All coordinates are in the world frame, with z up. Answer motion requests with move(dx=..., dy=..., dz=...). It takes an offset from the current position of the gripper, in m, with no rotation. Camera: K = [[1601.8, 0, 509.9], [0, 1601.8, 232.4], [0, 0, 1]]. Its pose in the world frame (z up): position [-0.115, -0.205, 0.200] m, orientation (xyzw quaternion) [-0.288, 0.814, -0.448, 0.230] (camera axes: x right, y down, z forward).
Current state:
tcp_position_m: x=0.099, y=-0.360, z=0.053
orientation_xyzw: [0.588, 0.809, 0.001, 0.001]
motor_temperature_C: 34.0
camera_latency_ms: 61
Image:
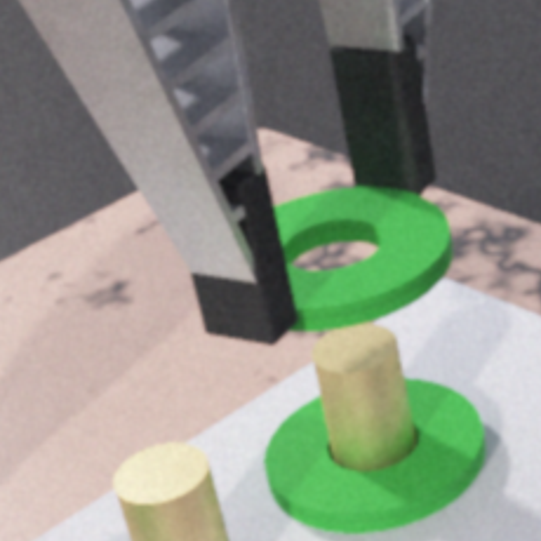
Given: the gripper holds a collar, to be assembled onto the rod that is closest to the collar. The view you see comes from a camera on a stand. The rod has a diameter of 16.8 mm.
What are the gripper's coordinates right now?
x=0.099, y=-0.360, z=0.053
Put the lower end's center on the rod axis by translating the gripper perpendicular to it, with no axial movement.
move(dx=-0.001, dy=0.000, dz=0.000)
